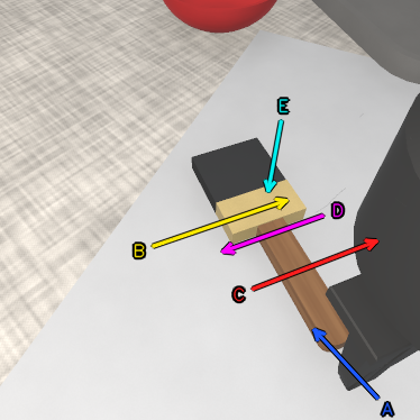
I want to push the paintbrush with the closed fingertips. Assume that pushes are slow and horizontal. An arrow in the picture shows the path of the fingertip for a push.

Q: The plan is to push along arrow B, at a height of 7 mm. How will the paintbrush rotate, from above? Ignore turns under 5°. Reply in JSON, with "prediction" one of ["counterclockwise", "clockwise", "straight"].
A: {"prediction": "clockwise"}
